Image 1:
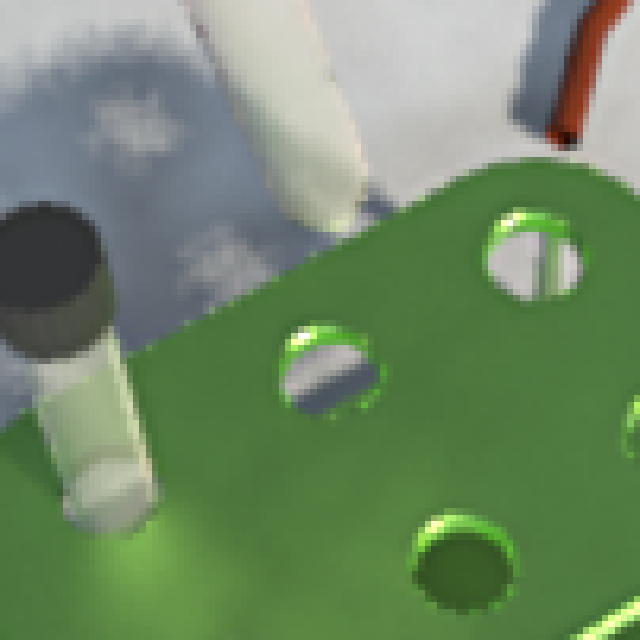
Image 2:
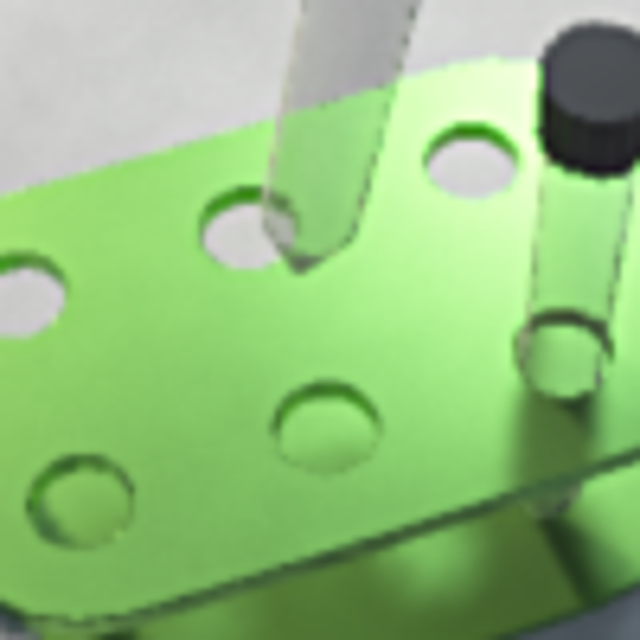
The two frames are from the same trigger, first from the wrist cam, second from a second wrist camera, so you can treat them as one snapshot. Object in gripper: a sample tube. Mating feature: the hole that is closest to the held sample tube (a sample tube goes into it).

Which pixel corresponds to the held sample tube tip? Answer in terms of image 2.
(298, 265)

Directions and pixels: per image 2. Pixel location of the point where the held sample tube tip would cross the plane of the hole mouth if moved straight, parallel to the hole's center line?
(309, 423)

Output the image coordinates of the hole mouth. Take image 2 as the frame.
(326, 427)

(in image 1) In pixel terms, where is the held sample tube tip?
(337, 222)

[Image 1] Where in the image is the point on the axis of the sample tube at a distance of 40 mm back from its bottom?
(252, 19)

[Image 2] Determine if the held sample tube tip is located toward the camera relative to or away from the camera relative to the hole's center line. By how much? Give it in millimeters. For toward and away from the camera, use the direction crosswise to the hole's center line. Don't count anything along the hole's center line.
away, 0.6 mm

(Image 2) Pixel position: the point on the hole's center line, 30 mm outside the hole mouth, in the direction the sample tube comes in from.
(319, 293)

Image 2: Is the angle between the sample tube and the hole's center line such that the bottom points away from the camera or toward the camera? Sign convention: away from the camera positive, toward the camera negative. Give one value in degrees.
-1

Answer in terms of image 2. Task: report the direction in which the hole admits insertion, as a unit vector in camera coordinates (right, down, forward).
[0.00, 0.64, 0.77]

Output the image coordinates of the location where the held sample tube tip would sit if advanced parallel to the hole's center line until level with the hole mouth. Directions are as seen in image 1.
(347, 372)

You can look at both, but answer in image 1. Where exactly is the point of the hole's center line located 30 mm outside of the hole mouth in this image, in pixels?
(319, 245)

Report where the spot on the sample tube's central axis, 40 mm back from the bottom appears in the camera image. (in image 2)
(357, 9)

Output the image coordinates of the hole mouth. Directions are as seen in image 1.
(330, 372)

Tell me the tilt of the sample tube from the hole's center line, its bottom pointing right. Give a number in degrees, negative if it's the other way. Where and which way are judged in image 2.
-9

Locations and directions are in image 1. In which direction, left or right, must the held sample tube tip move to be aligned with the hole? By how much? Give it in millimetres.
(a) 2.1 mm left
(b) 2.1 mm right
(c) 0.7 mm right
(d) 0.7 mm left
a
